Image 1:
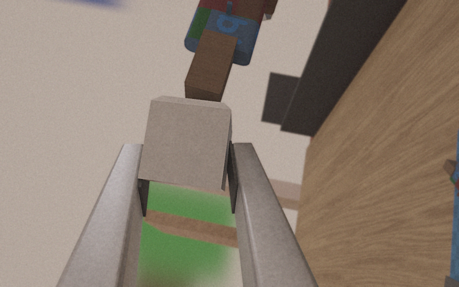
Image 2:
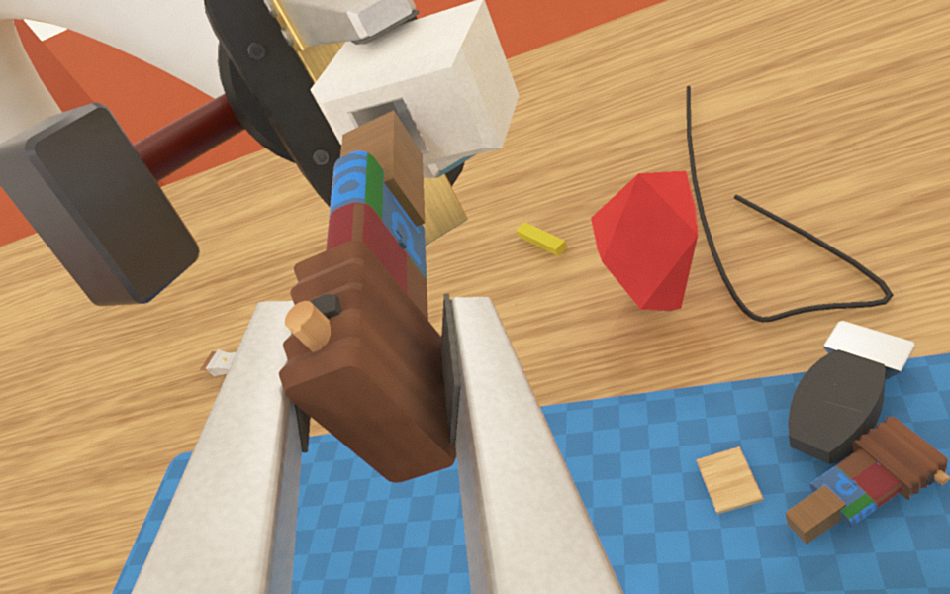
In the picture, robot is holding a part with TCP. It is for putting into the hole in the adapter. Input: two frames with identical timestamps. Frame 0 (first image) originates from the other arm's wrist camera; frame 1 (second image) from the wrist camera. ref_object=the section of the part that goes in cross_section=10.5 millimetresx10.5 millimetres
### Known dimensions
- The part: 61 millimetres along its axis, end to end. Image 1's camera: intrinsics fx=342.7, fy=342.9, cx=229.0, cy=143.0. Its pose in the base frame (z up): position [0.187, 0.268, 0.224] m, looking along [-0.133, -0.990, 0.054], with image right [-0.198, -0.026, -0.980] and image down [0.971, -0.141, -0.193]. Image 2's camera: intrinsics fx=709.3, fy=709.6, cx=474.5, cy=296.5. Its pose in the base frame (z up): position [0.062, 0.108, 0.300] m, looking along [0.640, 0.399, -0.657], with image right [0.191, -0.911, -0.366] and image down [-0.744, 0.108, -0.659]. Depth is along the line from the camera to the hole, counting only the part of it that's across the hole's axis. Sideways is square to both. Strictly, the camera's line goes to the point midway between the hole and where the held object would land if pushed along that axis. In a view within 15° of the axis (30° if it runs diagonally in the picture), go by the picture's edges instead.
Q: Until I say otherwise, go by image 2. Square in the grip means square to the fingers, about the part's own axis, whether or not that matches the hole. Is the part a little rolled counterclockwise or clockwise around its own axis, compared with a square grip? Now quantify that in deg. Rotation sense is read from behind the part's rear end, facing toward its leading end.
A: 30 degrees counterclockwise
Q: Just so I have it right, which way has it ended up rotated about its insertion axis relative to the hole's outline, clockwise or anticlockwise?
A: Anticlockwise
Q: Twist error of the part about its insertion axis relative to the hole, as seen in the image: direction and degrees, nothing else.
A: counterclockwise 4°
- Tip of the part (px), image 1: (201, 98)
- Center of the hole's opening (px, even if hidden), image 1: (199, 109)
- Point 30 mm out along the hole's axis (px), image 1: (213, 13)
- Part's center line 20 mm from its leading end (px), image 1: (219, 44)
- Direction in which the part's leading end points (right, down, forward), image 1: [-0.25, 0.89, -0.38]
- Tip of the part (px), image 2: (383, 142)
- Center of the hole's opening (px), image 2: (388, 132)
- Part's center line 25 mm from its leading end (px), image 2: (380, 234)
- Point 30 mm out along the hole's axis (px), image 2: (334, 234)
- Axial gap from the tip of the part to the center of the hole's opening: 3 mm
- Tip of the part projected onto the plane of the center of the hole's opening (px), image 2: (388, 133)
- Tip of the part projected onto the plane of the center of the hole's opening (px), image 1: (200, 108)
